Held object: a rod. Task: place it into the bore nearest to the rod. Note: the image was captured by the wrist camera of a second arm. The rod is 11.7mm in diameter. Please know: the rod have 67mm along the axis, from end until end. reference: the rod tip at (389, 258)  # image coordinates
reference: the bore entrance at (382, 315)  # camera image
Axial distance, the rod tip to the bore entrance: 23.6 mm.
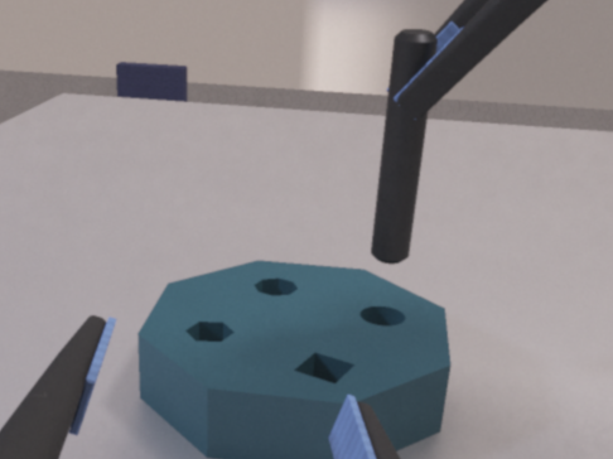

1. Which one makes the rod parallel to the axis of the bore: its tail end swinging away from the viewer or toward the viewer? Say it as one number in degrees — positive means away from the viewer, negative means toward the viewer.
+2.4
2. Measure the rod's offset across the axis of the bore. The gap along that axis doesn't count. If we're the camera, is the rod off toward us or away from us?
toward us
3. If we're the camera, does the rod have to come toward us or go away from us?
away from us
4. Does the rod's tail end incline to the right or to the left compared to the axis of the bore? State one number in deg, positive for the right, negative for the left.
+0.5
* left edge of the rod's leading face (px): (375, 256)
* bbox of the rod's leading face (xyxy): [375, 252, 402, 264]
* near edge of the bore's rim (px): (381, 325)
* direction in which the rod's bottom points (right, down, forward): [-0.01, 0.87, 0.49]
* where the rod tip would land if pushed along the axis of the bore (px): (381, 326)
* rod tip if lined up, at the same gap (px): (390, 248)
